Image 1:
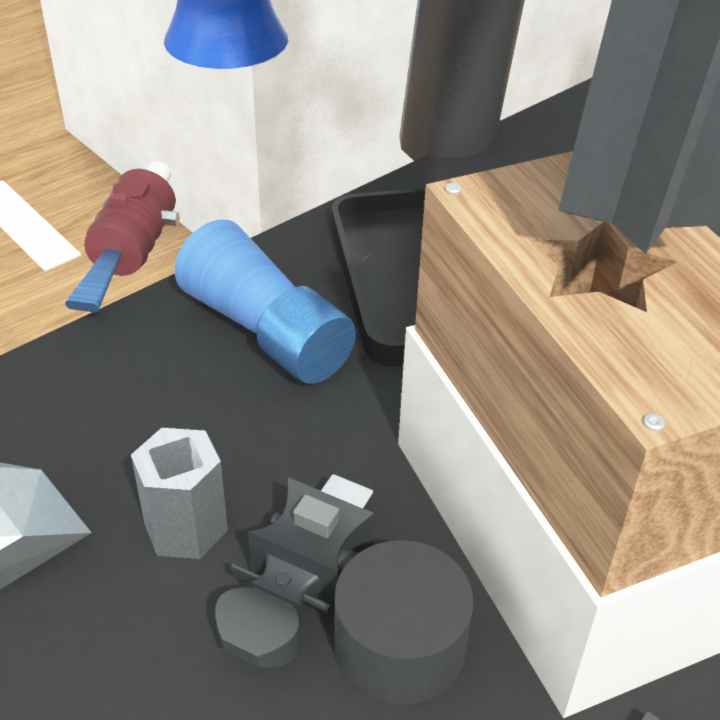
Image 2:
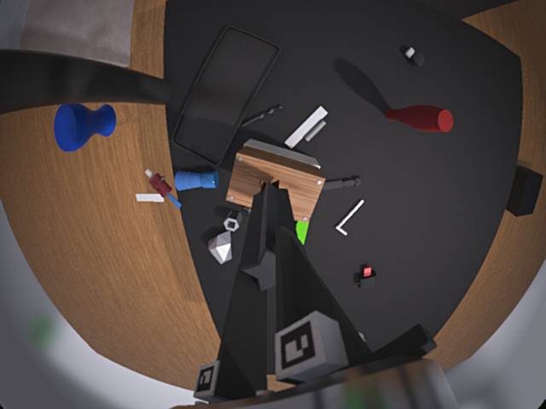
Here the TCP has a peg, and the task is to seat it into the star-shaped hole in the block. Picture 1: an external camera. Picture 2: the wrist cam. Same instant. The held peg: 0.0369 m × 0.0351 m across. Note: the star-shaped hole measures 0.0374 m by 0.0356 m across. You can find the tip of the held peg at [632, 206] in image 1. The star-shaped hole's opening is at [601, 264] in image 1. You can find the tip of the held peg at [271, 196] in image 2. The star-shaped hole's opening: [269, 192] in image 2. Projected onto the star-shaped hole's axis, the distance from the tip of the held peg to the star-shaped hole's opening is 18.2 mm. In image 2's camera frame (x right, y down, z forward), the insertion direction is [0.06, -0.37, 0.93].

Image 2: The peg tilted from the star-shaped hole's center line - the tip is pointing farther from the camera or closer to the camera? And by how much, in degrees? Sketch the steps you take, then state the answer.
If it were straight, the peg would be seen about 23° from end-on
It's seen about 22° from end-on
Its rear end leans 23 - 22 = 1° closer to the camera, so its tip points farther from the camera
=> 1° farther
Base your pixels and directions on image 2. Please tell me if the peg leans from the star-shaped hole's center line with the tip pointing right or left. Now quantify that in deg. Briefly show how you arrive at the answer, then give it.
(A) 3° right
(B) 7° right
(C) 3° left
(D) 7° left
Tip at [271, 196]
50 mm back along its center line: [271, 218]
If it were straight, that would be at [268, 218]
The difference has a component of 3.4 px right
At about 1.16 px/mm, that's 3.4 / 1.16 = 2.9 mm
Its rear end leans asin(2.9 / 50) = 3° that way, so its tip points left
=> C
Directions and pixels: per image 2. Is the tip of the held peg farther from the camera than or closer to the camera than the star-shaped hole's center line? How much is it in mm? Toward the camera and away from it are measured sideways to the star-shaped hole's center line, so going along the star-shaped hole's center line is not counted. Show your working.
Image 2: tip at [271, 196], star-shaped hole at [269, 192]
Image 1: tip at [632, 206], star-shaped hole at [601, 264]
Let g be the gap along the axis, d the offset away from image 2's camera, and s the offset to the right in image 2
s ≈ 2.7 mm
In image 2 it looks 3.8 mm out along the axis: 0.37 g + 0.93 d - 0.01 s = 3.8
In image 1 it looks 14.9 mm out along the axis: 0.8 g - 0.44 d - 0.4 s = 14.9
Solving: g = 18.2 mm, d = -3.1 mm
=> 3.1 mm closer
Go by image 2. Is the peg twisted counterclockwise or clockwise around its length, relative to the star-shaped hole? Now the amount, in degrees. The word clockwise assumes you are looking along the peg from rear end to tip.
26° clockwise
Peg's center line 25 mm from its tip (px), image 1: [662, 114]
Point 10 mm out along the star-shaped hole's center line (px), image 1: [608, 232]
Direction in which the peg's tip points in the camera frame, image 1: [-0.07, 0.71, 0.70]
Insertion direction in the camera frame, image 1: [-0.02, 0.74, 0.68]
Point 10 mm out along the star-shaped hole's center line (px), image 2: [269, 195]
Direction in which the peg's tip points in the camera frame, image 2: [0.00, -0.36, 0.93]
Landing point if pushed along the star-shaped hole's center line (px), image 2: [272, 190]
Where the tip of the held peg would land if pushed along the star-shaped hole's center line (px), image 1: [618, 266]
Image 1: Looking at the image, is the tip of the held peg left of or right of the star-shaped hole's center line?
Right
